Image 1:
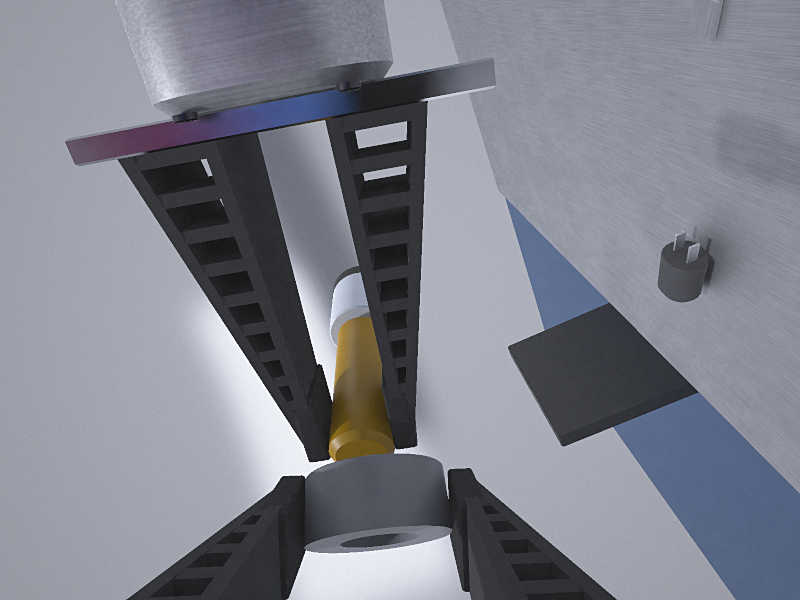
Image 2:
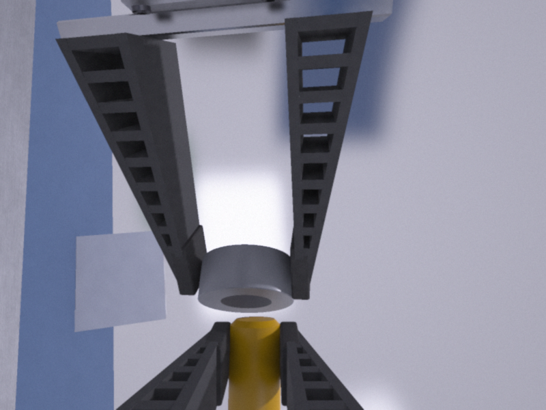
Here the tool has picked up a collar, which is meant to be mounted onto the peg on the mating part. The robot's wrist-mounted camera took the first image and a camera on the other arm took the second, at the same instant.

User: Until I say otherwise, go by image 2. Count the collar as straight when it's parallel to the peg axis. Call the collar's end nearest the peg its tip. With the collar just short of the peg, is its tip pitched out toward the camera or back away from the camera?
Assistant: Out toward the camera

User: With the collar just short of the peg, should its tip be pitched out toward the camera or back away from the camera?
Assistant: Back away from the camera

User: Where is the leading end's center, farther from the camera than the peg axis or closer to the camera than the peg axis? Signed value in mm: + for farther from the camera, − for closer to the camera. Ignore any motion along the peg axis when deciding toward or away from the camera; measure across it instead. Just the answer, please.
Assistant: +0.6

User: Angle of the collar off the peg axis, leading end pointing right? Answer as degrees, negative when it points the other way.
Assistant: -1
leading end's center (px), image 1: (375, 474)
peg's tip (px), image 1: (361, 456)
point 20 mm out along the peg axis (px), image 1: (361, 525)
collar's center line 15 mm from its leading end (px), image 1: (379, 535)
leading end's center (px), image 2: (246, 302)
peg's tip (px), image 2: (255, 318)
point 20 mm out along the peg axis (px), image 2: (256, 266)
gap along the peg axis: 6.2 mm
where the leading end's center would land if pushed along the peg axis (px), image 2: (246, 318)
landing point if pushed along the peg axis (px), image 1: (374, 455)
